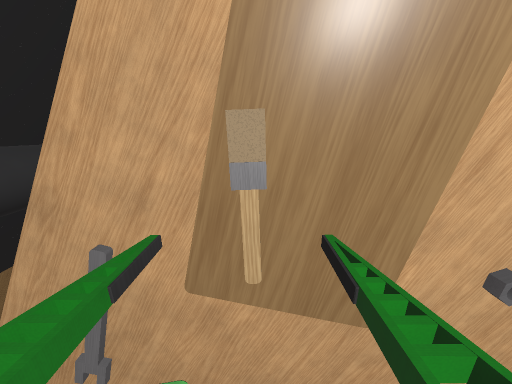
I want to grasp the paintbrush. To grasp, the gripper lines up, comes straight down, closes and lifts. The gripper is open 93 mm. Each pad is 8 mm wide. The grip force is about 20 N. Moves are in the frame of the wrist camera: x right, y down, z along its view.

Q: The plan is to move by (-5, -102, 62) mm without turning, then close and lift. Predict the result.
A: It's held firmly, and lifts cleanly.

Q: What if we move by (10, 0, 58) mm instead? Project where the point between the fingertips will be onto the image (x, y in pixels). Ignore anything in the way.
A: (257, 224)

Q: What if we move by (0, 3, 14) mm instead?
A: (242, 239)
